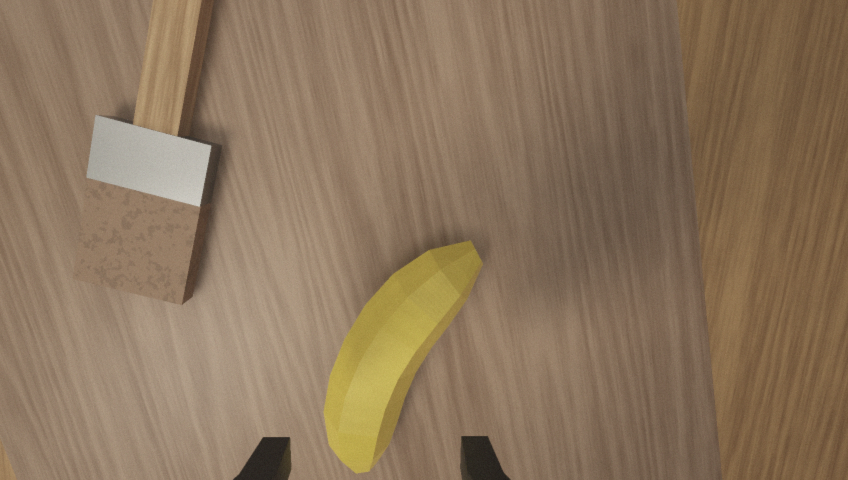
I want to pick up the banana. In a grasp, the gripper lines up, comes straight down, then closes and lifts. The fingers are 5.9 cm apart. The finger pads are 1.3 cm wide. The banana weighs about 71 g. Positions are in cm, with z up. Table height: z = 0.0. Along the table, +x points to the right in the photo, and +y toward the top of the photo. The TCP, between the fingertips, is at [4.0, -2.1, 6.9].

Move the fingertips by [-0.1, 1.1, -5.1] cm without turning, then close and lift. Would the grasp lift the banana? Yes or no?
No
